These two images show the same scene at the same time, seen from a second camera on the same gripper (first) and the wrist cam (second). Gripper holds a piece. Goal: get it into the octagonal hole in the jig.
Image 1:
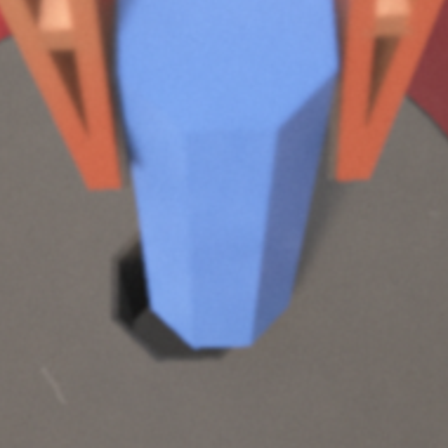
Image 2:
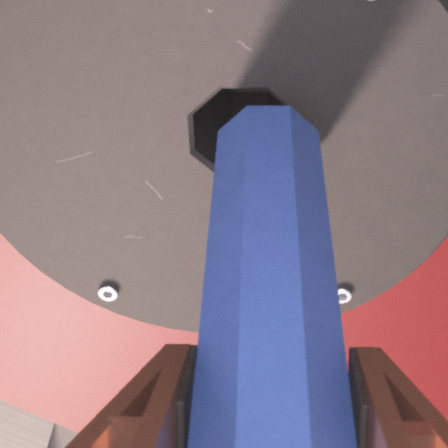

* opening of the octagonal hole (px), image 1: (186, 285)
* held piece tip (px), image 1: (219, 280)
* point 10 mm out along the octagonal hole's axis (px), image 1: (184, 265)
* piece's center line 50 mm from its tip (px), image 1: (223, 148)
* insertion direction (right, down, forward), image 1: [0.05, 0.41, 0.91]
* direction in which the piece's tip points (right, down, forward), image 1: [0.03, 0.41, 0.91]
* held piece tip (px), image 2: (268, 148)
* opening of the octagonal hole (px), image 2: (244, 135)
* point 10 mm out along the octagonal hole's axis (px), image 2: (242, 163)
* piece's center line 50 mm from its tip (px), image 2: (270, 343)
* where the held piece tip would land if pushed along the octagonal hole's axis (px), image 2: (268, 137)
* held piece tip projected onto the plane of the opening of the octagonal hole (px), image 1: (219, 287)
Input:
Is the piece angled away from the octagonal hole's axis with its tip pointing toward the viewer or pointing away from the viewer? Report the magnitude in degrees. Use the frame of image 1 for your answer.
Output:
toward, 0.3°
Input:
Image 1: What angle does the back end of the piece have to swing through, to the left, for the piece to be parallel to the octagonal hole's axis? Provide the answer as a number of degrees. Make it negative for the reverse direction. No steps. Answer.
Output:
1.0
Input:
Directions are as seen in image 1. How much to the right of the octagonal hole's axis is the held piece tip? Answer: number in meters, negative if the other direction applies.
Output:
0.005
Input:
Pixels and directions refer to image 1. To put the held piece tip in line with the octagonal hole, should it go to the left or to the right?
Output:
left
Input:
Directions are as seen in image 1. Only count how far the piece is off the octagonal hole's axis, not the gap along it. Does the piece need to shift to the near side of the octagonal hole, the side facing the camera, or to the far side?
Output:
far
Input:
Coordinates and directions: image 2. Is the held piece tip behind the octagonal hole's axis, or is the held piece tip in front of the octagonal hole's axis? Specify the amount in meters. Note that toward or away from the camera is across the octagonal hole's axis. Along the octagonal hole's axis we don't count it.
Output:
0.000 m
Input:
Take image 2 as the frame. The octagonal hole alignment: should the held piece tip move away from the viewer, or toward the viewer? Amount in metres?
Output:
0.000 m
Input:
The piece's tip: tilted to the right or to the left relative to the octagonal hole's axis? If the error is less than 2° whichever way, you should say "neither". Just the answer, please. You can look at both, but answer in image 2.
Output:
neither
